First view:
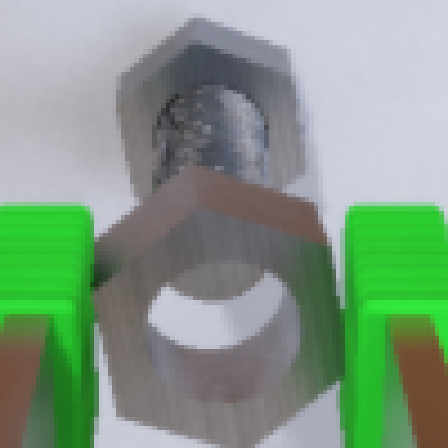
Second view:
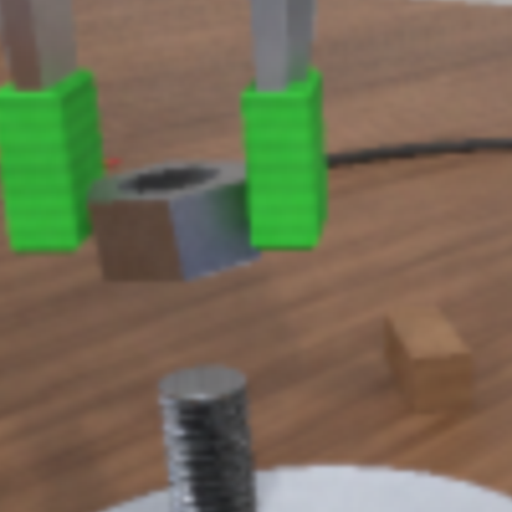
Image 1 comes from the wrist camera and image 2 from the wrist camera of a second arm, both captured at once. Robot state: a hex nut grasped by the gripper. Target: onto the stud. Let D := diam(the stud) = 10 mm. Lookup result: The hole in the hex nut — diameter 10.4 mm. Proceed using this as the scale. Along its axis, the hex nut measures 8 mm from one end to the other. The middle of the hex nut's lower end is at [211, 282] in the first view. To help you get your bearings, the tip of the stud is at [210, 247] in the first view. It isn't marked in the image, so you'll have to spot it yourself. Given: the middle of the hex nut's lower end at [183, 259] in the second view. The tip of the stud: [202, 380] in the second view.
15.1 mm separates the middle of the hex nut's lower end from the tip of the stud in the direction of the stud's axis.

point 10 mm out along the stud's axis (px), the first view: [210, 300]
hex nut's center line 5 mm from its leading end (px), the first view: [218, 311]
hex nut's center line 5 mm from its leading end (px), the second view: [174, 213]
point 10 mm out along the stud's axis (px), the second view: [194, 294]
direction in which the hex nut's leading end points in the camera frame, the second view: [0.08, 0.91, 0.41]
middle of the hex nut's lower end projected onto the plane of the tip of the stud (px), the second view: [196, 392]
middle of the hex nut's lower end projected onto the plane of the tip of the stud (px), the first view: [212, 203]
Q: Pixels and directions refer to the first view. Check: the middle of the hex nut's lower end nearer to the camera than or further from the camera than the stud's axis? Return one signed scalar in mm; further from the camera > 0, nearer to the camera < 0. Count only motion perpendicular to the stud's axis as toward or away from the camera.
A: -3.7
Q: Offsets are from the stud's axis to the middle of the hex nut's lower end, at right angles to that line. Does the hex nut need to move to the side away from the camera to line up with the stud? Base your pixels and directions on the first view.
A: Yes
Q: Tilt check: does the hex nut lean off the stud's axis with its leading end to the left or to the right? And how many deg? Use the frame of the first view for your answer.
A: 5° left
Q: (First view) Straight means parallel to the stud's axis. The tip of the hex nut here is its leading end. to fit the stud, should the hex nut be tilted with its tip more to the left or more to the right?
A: right
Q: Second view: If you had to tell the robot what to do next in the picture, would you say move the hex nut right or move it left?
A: I'd say move it right.
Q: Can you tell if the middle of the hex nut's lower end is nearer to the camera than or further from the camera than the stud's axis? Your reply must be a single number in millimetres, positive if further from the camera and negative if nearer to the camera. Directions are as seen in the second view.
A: -3.6
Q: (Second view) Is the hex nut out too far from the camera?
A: No
